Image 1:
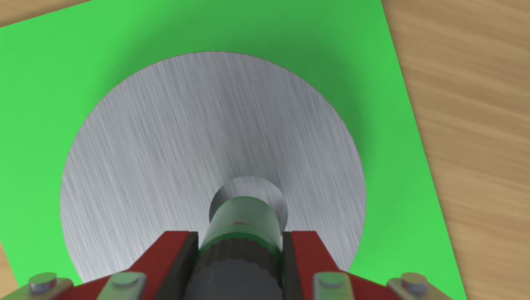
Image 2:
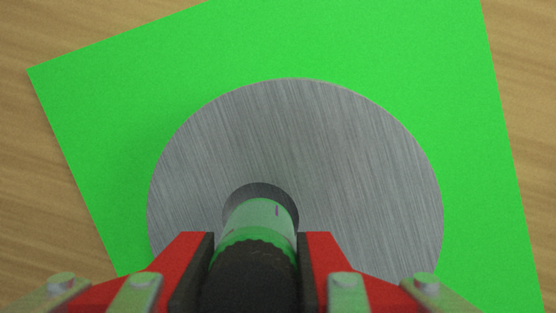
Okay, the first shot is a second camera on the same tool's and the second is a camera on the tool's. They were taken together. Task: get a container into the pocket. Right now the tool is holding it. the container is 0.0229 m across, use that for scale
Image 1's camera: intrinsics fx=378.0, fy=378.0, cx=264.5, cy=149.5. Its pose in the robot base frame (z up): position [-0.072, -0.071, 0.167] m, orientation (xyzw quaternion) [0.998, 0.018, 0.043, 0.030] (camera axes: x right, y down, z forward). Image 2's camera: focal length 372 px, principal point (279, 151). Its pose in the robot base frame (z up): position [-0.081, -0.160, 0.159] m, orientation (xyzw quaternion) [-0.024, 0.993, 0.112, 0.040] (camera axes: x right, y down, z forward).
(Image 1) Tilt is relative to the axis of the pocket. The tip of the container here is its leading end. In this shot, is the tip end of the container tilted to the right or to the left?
It's tilted to the right.

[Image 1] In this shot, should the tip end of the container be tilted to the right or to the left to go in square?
It should be tilted to the left.

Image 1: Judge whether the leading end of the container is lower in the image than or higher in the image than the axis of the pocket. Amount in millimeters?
lower, 1.5 mm

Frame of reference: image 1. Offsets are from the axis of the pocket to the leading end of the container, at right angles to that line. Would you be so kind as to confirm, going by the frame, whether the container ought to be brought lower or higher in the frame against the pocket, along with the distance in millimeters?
Higher, 1.5 mm

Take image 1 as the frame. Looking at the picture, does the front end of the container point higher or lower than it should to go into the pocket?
higher

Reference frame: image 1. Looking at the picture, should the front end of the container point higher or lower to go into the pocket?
lower

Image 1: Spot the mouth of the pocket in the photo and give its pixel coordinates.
(248, 215)

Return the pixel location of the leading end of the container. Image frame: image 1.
(245, 227)

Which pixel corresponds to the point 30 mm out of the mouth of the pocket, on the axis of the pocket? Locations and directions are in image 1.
(253, 239)

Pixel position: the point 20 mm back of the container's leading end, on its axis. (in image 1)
(241, 250)

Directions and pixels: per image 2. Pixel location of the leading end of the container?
(260, 228)

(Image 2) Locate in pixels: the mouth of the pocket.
(260, 219)

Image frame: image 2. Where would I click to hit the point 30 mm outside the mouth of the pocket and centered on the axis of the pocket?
(246, 259)

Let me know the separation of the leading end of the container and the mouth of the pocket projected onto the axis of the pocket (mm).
11.0 mm

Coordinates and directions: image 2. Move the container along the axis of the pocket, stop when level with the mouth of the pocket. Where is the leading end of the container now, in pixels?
(264, 216)

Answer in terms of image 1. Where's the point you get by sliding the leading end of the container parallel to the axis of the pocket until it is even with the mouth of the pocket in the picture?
(244, 219)
